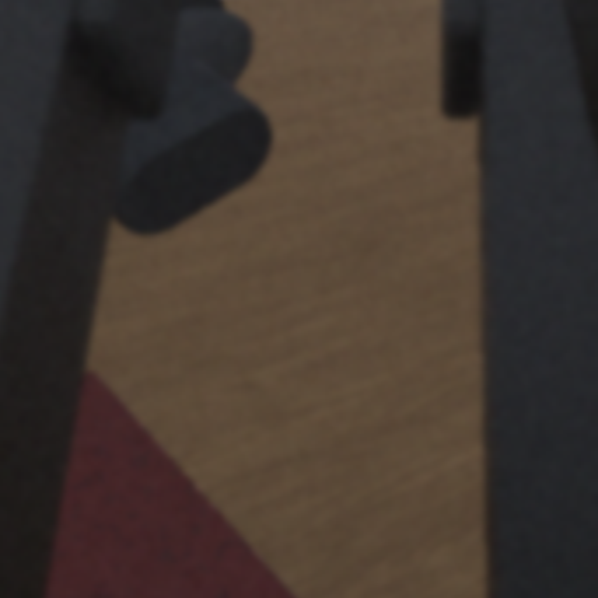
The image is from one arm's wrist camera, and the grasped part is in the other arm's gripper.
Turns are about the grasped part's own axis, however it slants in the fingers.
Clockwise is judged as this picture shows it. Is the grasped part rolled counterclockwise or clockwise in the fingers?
Counterclockwise
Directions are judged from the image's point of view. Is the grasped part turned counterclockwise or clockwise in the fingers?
Counterclockwise
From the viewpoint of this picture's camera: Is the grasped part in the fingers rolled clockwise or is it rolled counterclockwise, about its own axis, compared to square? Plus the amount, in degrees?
21 degrees counterclockwise
